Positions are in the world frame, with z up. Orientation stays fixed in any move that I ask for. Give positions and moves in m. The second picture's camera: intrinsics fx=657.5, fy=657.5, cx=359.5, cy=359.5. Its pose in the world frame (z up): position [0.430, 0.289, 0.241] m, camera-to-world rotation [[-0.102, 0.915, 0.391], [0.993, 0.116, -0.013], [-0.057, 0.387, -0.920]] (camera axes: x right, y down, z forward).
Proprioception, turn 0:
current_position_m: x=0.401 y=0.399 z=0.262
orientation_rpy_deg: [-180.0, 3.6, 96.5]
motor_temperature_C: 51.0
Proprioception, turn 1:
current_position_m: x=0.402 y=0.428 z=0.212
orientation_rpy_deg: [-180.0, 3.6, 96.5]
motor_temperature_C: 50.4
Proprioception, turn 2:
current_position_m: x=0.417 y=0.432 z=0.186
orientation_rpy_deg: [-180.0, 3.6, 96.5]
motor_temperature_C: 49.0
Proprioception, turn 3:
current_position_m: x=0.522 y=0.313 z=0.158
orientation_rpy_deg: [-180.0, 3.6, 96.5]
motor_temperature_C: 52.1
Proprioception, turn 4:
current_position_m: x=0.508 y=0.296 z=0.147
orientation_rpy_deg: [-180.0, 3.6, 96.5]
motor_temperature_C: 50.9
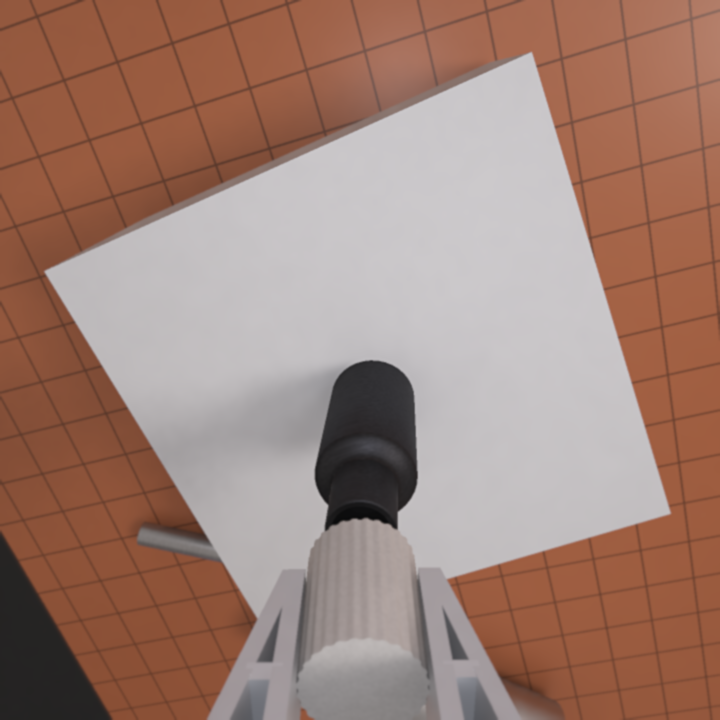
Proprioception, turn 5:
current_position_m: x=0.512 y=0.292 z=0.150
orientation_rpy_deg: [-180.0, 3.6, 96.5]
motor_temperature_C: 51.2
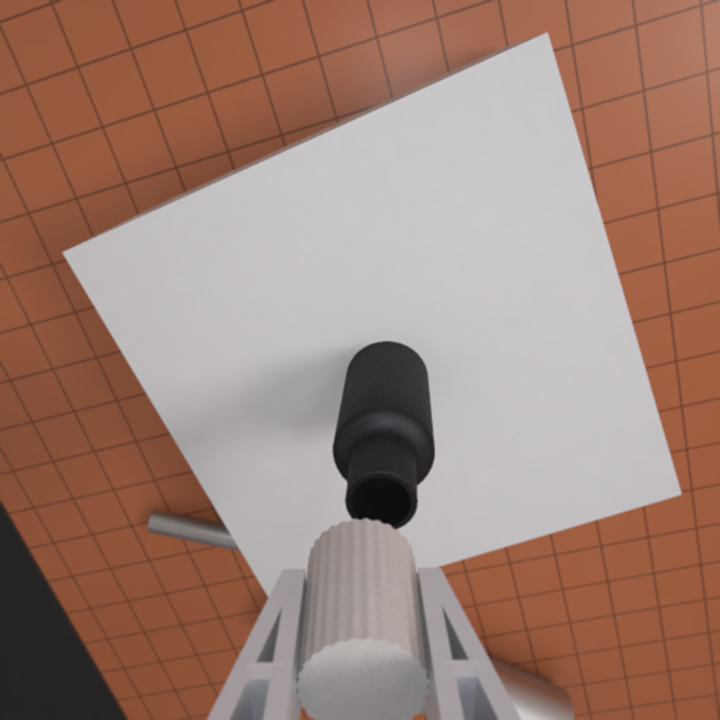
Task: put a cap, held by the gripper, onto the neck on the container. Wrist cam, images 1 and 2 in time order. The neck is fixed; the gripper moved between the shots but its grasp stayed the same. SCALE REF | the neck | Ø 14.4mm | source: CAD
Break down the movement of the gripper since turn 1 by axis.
x=0.110 y=-0.136 z=-0.062
